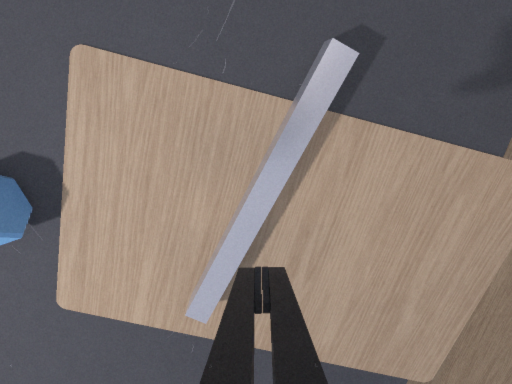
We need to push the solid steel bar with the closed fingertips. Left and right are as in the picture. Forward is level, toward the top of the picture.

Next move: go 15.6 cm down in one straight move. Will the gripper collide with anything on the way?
Yes.
